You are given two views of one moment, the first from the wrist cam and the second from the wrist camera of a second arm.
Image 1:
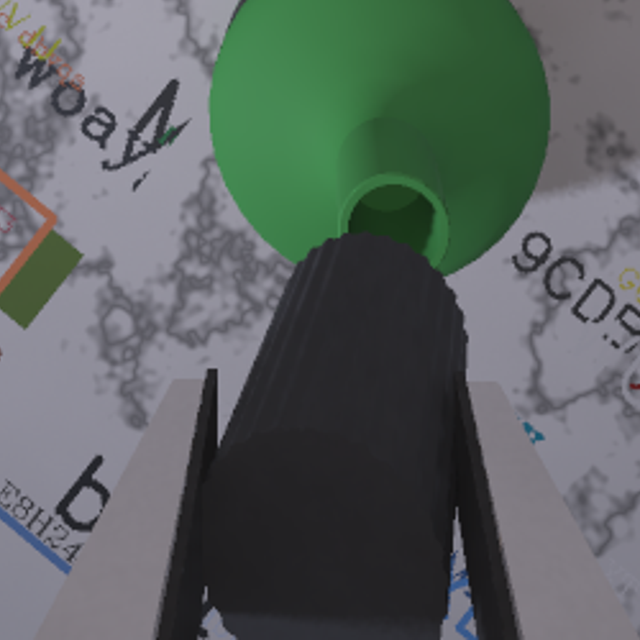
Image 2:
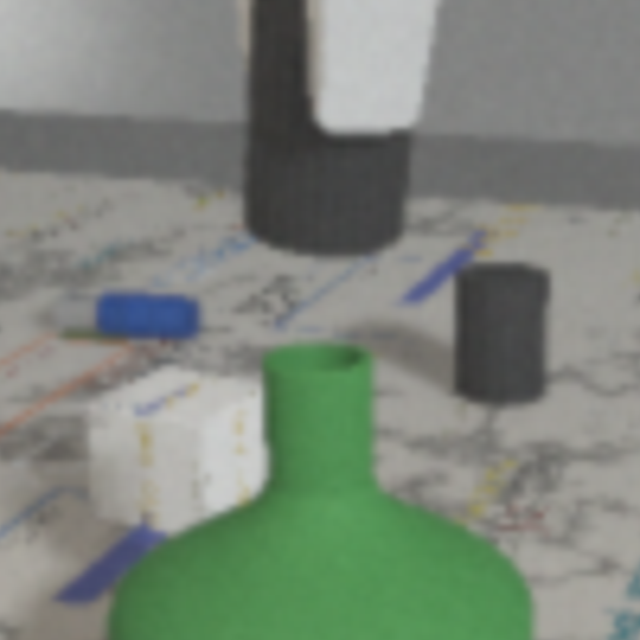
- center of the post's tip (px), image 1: (394, 231)
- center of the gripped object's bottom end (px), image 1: (372, 327)
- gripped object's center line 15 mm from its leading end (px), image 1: (347, 433)
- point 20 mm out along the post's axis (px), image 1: (407, 334)
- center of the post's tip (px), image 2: (317, 357)
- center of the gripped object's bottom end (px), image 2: (324, 224)
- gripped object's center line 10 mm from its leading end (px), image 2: (328, 152)
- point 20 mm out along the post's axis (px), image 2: (315, 211)
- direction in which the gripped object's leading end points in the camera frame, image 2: [-0.09, 0.87, 0.49]
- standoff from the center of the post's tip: 19 mm
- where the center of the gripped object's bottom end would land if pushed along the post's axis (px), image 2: (326, 365)
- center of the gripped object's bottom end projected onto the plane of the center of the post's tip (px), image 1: (365, 230)

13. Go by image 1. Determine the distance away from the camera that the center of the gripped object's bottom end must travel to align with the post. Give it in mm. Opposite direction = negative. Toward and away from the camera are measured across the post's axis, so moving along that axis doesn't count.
0

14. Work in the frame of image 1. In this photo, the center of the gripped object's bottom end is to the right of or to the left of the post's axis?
left

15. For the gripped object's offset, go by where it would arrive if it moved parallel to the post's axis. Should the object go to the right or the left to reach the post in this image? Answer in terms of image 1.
The right

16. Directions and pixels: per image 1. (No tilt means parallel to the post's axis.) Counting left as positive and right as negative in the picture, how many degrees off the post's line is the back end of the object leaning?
12°

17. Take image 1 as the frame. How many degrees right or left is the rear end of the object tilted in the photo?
12° left.
